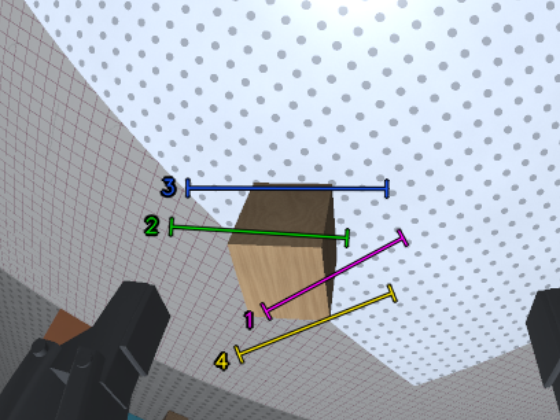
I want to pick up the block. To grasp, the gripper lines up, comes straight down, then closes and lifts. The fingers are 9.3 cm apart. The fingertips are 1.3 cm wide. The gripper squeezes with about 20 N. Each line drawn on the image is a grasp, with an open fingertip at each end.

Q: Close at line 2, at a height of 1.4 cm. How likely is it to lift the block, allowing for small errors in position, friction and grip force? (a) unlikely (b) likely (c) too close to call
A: b
